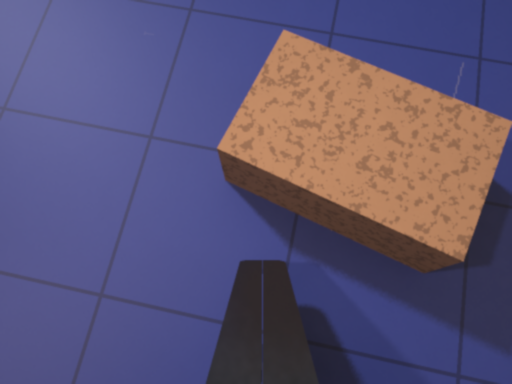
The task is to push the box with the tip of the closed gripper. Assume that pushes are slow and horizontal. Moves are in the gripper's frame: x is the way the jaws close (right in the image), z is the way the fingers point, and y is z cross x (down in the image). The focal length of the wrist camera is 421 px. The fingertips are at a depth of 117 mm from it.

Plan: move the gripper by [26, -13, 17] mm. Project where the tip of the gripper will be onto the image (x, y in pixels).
[352, 193]

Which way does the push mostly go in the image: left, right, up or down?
right

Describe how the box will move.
It slides, and turns counterclockwise by about 15° (seen from above).
